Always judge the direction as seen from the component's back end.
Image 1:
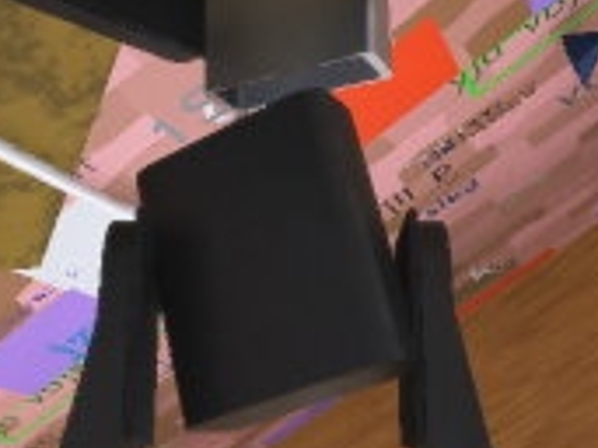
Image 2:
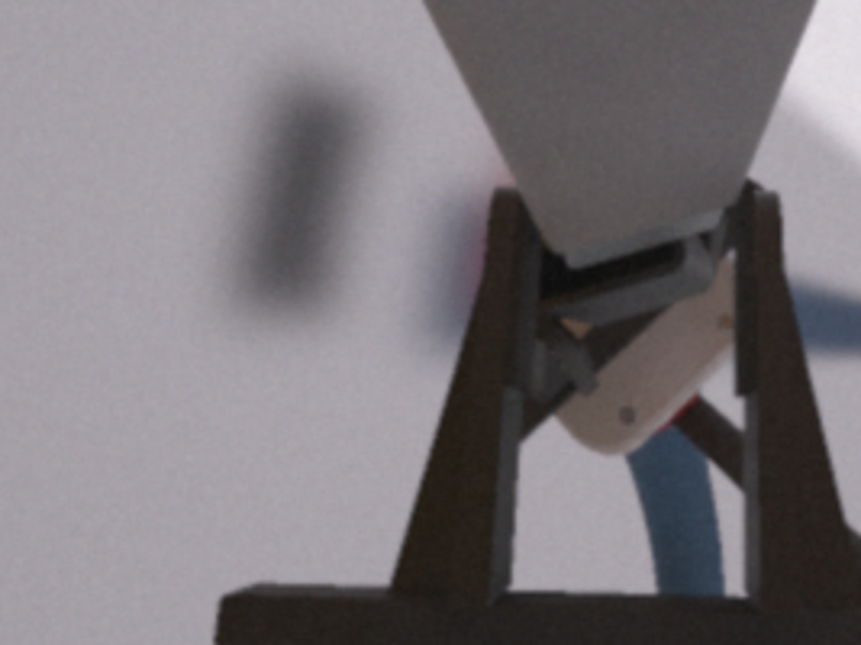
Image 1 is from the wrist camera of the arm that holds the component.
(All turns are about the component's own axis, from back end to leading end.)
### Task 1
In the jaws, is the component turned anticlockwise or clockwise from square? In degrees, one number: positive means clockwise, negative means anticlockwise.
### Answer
-28
